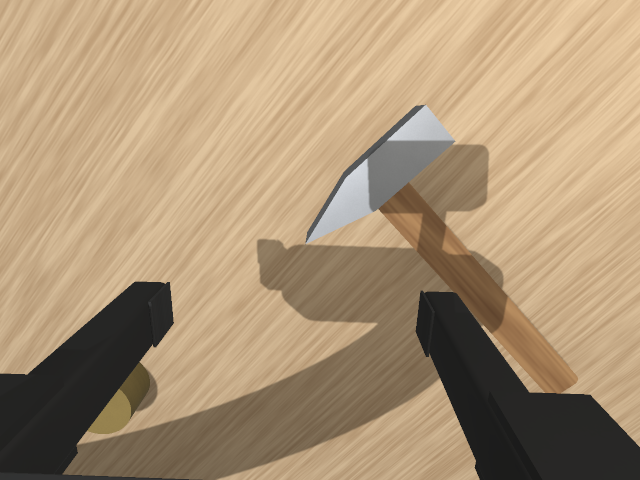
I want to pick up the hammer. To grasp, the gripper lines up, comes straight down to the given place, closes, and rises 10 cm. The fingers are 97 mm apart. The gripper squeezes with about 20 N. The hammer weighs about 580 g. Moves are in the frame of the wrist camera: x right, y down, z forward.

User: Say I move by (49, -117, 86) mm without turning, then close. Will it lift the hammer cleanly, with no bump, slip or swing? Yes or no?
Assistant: No

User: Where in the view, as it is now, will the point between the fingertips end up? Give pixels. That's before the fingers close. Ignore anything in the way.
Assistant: (382, 93)

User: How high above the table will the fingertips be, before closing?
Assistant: 8 mm

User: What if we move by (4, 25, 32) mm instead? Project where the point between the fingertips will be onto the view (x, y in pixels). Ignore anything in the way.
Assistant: (307, 347)

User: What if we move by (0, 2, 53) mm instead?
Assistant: (300, 292)

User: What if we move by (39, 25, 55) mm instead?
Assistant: (374, 335)

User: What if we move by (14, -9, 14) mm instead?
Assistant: (330, 281)
